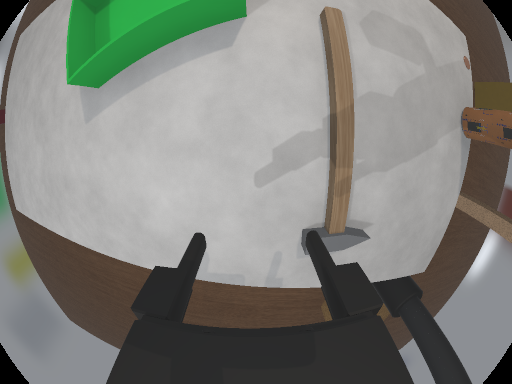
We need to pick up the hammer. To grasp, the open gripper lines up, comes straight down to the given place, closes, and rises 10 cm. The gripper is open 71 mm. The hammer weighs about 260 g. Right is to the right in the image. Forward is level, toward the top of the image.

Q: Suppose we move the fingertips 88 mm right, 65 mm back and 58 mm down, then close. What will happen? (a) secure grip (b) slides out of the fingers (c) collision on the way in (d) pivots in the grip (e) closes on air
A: e

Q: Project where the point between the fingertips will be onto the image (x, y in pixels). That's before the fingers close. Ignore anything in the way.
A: (328, 255)

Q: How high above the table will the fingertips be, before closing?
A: 6 mm
